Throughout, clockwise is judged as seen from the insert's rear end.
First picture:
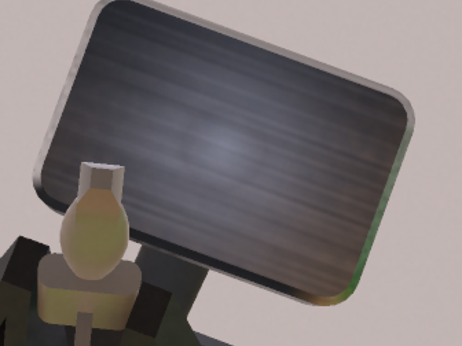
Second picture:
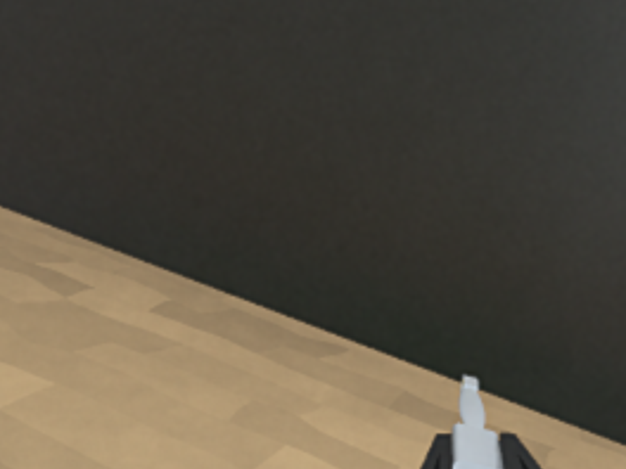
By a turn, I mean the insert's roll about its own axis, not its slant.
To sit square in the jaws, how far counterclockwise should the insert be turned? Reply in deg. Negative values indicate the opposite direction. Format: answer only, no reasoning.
+15
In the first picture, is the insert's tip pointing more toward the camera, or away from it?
Toward
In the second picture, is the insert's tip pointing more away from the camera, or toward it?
Away
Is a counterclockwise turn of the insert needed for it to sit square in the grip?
Yes
